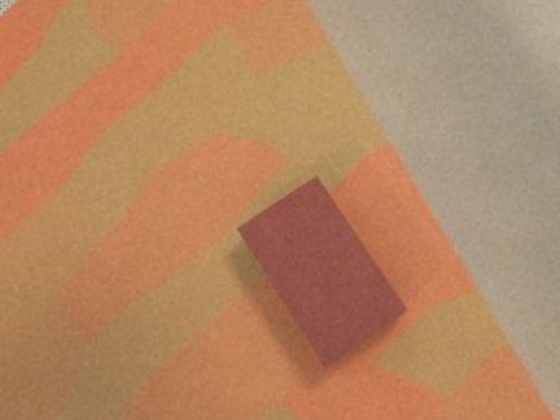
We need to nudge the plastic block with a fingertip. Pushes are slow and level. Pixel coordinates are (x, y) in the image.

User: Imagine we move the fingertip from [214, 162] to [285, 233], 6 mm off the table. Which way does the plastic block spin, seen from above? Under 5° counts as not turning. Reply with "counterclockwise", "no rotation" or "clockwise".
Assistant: no rotation
